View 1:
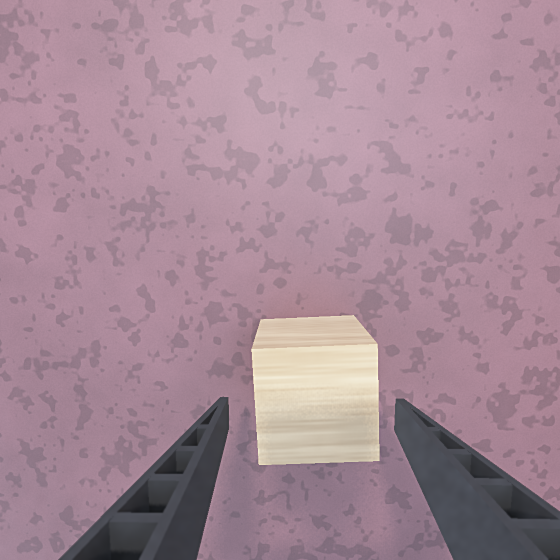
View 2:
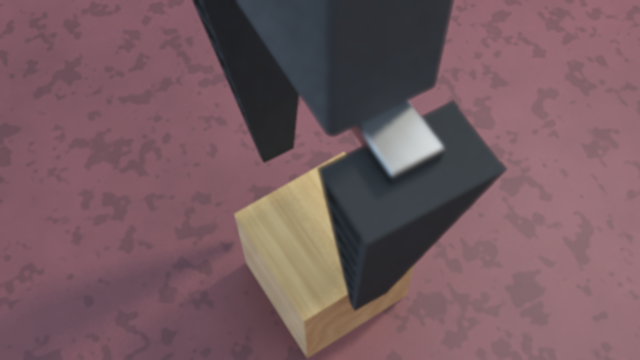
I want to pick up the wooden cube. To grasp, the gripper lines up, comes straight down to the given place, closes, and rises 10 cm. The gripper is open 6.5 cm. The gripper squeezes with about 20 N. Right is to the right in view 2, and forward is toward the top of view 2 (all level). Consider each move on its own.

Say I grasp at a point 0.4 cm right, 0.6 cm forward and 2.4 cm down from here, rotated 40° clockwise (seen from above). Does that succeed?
No

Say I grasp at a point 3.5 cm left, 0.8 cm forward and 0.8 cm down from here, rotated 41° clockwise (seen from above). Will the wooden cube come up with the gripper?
No

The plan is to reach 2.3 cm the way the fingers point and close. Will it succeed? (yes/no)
yes
